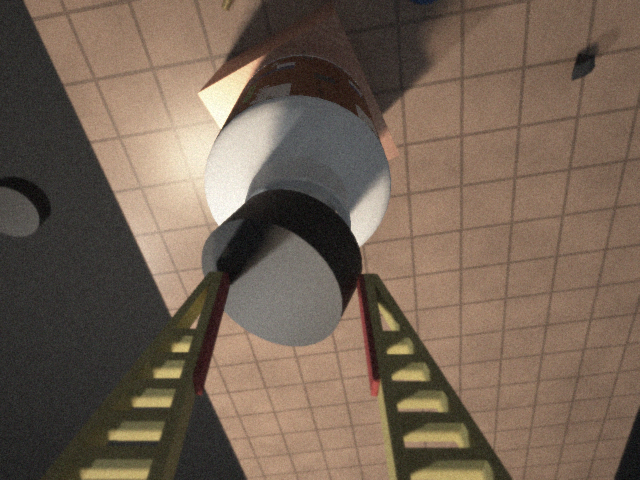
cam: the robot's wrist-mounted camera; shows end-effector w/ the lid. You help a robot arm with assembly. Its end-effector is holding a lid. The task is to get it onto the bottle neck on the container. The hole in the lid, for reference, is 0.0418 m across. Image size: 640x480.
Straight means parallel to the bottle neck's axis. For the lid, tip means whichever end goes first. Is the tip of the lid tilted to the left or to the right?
The tip is tilted to the right.
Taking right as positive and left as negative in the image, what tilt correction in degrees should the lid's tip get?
-22°
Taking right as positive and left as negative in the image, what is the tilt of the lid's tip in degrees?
22°
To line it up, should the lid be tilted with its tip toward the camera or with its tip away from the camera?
Tilt it 3° with its tip away from the camera.
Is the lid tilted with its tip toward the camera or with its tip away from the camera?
It's tilted 3° with its tip toward the camera.
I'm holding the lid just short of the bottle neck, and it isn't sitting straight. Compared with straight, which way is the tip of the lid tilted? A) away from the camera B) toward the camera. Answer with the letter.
B
